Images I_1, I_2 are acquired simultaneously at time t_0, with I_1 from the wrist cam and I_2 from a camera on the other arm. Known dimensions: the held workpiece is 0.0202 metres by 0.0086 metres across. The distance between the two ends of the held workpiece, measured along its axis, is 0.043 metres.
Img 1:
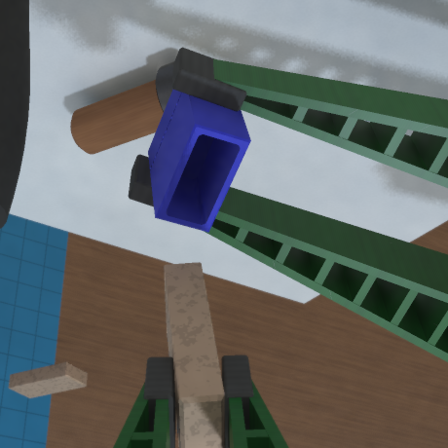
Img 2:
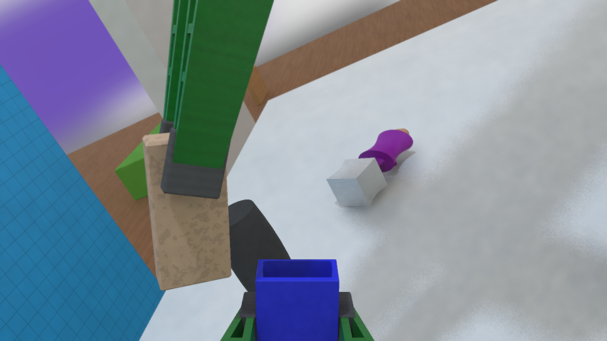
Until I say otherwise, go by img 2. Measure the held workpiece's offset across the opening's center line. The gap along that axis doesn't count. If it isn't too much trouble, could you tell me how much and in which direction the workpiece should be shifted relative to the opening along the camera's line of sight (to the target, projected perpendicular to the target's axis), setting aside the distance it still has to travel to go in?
3.6 mm away from the camera
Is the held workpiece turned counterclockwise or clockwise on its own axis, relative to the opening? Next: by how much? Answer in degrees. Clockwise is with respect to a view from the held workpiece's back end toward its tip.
counterclockwise, 22°
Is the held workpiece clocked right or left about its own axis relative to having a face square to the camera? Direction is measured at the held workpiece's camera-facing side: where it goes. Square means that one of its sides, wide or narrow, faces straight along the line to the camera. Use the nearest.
right
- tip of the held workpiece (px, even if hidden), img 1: (183, 296)
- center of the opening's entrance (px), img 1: (202, 181)
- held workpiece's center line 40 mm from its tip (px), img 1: (201, 426)
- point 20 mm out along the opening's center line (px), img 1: (213, 232)
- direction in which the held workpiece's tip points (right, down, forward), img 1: [-0.09, -0.49, 0.87]
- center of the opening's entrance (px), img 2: (297, 269)
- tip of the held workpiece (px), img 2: (194, 278)
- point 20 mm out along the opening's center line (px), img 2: (297, 208)
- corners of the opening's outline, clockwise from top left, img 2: (263, 261), (331, 261), (333, 277), (261, 277)
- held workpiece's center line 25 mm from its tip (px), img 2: (188, 198)
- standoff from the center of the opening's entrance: 1.1 mm
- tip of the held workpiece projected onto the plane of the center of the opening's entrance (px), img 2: (194, 281)
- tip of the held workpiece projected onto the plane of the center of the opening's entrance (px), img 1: (183, 293)
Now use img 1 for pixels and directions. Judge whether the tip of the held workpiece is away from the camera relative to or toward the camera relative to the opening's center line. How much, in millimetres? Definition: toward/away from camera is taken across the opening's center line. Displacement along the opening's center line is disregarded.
away, 29.4 mm
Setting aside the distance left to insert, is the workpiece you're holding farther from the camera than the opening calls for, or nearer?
Farther
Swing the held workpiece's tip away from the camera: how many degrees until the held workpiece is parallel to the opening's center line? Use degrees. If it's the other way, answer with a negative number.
0
